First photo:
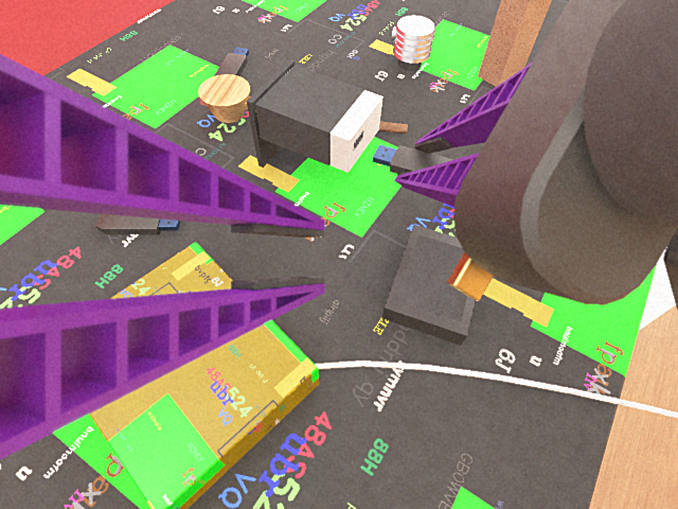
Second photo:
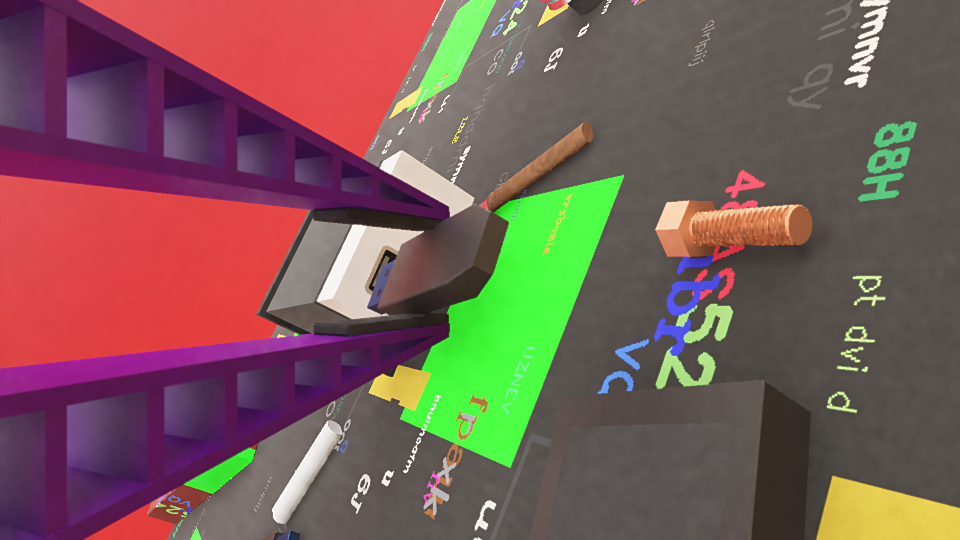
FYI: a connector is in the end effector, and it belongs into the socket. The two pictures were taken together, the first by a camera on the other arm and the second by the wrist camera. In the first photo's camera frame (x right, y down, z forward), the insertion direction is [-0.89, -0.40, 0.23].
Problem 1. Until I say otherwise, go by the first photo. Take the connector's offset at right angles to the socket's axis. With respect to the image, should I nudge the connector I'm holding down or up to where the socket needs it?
up

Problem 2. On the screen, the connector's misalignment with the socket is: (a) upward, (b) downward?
(b) downward

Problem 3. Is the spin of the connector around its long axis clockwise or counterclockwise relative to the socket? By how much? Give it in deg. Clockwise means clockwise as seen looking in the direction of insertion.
Counterclockwise, 2 degrees

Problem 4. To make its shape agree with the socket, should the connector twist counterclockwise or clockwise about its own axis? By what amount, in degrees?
Clockwise, 2 degrees

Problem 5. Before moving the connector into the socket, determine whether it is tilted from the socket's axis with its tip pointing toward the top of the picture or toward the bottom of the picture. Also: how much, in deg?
Down, 5 degrees

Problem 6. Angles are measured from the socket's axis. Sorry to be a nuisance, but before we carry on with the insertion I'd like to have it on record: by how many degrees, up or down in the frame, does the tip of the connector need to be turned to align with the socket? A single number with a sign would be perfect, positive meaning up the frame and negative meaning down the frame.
+5°

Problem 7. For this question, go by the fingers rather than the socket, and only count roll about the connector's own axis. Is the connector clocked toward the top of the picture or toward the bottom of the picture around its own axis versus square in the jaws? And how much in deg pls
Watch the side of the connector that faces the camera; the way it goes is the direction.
Up, 26 degrees

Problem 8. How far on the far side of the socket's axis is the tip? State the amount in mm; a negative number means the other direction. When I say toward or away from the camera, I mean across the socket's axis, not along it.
-9.8

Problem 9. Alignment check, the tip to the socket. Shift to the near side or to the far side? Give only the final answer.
Far side
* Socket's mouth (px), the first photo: (358, 140)
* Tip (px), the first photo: (375, 153)
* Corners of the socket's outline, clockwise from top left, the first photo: (362, 131), (362, 138), (353, 149), (354, 143)
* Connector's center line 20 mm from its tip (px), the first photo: (406, 161)
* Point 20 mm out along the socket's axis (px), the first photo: (386, 151)
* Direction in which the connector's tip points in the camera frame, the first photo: [-0.92, -0.32, 0.24]
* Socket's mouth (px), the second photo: (384, 272)
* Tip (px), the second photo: (382, 290)
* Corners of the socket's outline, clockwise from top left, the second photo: (385, 248), (401, 257), (383, 297), (367, 288)
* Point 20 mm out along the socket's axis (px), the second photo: (416, 264)
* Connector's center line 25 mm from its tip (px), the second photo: (425, 271)
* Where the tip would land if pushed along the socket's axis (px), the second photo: (357, 295)
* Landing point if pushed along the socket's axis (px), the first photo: (352, 144)

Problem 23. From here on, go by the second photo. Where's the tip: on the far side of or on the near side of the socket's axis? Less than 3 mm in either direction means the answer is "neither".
Near side

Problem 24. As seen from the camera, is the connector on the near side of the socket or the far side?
near
